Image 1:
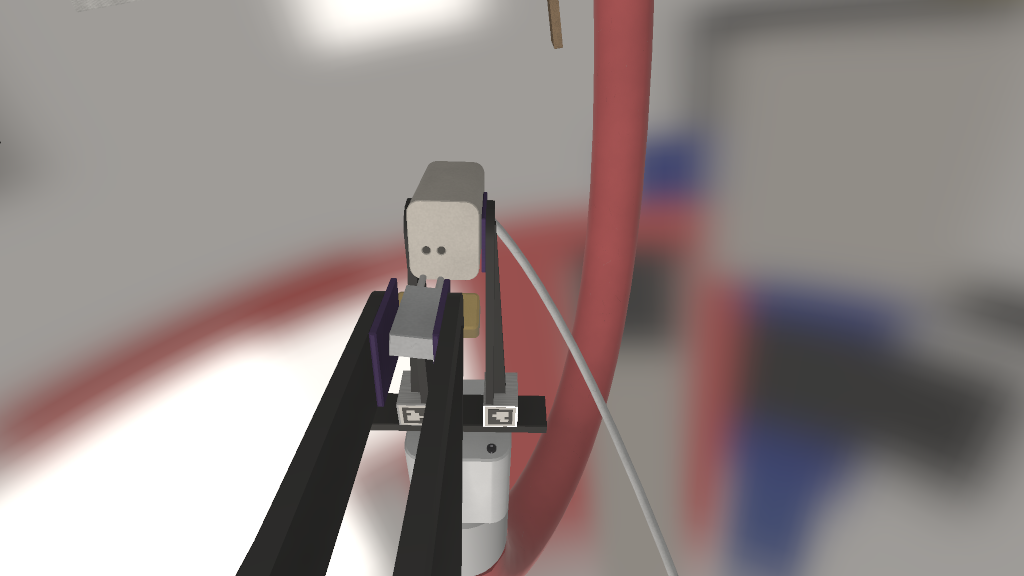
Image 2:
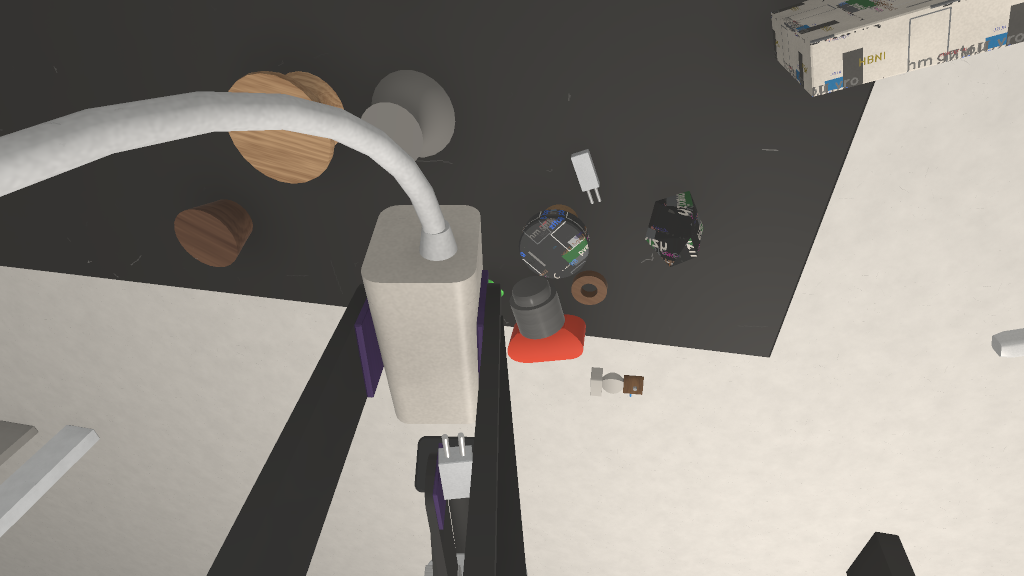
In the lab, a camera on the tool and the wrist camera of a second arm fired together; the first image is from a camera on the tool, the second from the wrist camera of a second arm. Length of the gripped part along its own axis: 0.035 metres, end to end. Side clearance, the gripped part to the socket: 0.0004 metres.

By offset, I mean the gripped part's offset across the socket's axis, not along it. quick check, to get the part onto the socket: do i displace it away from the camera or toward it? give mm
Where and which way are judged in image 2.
toward the camera, 4.0 mm
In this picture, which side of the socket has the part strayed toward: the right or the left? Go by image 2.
It has strayed toward the left.
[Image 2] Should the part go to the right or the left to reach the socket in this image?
The right
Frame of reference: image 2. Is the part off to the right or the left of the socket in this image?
The left
